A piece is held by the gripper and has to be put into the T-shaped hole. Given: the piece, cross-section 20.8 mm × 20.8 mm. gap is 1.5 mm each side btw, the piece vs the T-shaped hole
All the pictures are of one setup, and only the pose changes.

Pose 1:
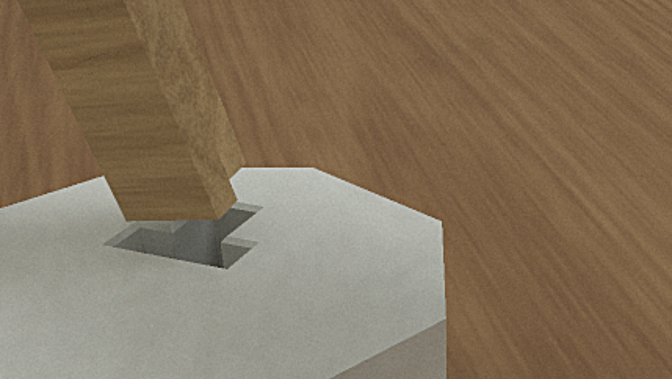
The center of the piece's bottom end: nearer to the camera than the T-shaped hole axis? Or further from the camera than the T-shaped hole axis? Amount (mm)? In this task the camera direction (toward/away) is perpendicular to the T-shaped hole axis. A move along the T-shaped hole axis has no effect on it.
2 mm further
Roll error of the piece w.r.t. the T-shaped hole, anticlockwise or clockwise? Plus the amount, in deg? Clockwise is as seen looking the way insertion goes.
2° clockwise

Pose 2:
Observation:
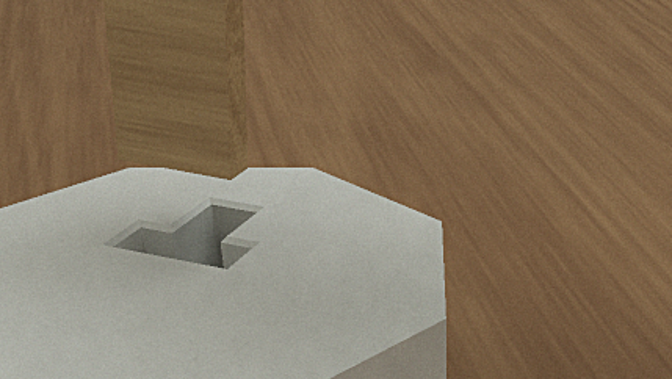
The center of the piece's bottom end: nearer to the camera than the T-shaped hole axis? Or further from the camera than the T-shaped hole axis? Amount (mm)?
2 mm nearer
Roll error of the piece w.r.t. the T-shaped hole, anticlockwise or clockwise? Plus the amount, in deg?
5° anticlockwise
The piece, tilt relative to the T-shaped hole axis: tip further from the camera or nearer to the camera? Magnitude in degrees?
2° nearer

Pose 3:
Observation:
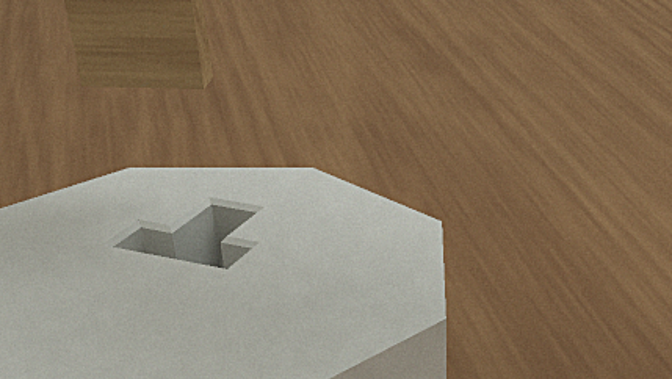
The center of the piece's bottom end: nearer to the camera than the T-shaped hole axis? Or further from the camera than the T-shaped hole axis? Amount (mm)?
8 mm further
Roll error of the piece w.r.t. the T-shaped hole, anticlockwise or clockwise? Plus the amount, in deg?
18° anticlockwise
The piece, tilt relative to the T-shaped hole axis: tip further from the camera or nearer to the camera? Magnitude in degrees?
0°

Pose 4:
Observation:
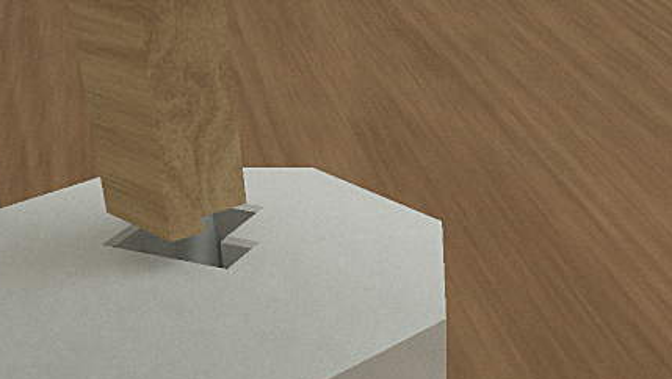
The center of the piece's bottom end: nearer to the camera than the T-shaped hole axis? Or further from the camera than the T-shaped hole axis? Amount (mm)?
2 mm nearer
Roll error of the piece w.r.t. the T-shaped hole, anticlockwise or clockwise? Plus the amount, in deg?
24° clockwise
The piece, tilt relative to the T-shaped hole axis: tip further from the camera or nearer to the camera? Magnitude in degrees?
4° nearer

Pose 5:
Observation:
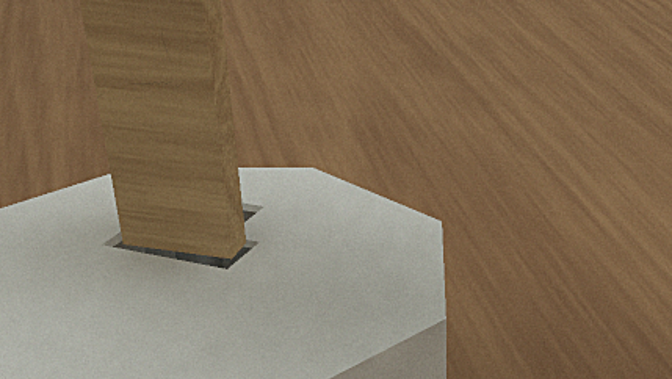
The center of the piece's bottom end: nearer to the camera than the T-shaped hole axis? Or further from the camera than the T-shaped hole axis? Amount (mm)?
0 mm
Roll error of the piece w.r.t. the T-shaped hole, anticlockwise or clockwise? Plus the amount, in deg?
7° anticlockwise
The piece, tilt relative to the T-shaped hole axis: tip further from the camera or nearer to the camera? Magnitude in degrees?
0°

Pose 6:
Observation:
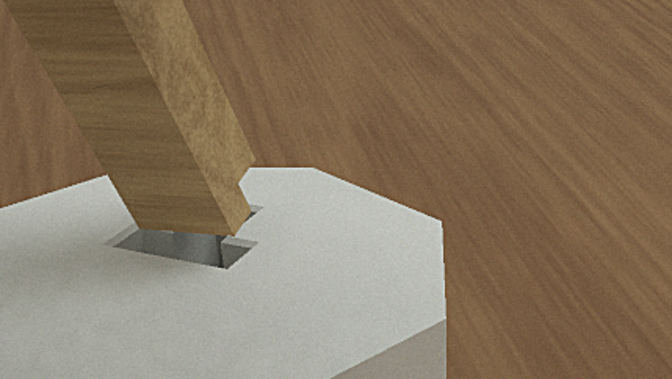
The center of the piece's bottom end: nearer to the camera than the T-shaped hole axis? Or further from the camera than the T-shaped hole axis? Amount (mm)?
1 mm nearer
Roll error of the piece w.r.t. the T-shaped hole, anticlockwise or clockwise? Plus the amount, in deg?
2° clockwise
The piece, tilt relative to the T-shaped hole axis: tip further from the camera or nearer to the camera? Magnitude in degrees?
11° further

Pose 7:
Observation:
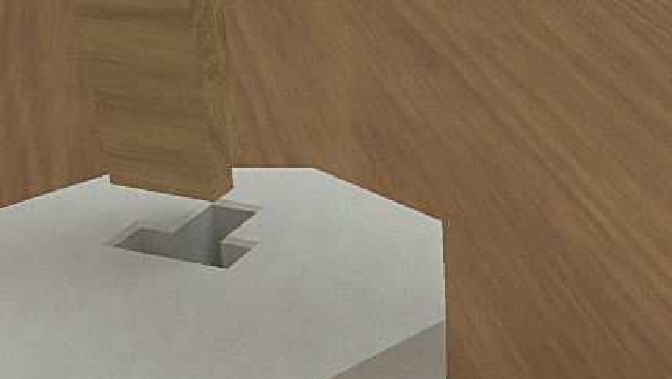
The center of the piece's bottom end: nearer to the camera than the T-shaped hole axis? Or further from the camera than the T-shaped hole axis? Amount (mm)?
0 mm
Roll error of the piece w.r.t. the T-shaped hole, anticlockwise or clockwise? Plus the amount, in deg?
0°
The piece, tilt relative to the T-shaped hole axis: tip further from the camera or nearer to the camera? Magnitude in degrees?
0°

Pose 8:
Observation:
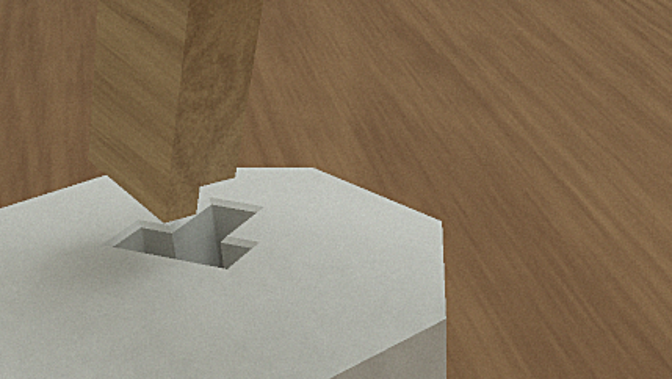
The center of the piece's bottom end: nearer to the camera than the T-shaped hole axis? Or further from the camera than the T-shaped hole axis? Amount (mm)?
5 mm nearer
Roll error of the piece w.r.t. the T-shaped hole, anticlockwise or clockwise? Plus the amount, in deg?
20° clockwise
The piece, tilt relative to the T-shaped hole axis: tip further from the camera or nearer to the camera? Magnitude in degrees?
10° further
